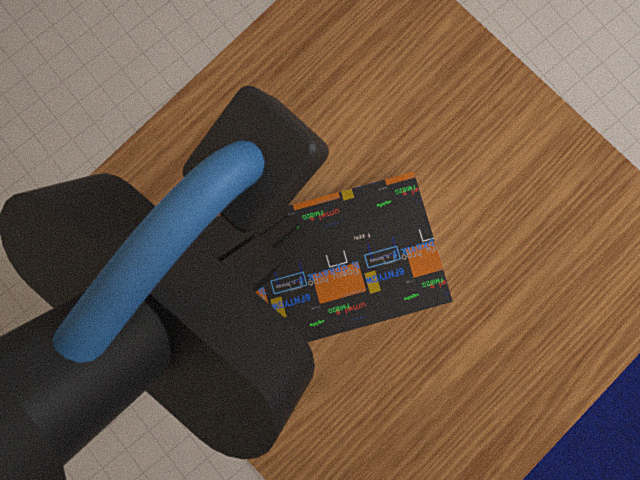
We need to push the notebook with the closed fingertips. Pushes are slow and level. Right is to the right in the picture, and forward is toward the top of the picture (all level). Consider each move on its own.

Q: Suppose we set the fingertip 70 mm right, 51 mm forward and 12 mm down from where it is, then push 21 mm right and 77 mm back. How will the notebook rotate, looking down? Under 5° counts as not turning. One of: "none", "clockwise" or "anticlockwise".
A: clockwise

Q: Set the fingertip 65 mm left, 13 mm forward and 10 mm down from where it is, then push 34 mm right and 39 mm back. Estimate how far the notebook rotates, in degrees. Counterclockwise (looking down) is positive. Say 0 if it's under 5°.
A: 13

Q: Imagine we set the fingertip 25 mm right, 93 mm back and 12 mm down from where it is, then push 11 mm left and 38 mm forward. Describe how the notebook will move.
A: It slides, and turns clockwise by about 15° (seen from above).

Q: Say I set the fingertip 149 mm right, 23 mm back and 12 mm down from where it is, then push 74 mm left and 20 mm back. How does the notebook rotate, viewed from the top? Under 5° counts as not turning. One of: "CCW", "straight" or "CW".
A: CW

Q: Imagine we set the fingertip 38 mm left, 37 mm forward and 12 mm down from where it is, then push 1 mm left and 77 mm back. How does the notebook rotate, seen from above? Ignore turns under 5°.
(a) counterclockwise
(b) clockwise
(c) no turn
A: a

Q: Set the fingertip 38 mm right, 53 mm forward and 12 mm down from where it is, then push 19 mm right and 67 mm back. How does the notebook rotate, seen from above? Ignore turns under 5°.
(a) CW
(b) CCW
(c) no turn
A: a

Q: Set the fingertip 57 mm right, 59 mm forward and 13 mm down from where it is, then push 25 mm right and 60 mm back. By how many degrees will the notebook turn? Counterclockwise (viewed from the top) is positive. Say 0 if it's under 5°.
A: -24

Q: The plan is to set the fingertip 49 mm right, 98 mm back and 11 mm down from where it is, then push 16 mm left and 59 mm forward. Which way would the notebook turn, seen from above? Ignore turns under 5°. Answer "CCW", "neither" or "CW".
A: neither

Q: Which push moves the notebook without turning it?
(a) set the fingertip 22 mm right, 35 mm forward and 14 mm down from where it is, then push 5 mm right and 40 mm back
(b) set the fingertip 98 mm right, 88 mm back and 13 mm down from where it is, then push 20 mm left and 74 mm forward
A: (a)

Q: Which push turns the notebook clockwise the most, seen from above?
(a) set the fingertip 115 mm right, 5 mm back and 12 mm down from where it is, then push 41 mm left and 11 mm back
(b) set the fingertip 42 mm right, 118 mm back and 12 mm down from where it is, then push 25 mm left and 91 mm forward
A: (b)
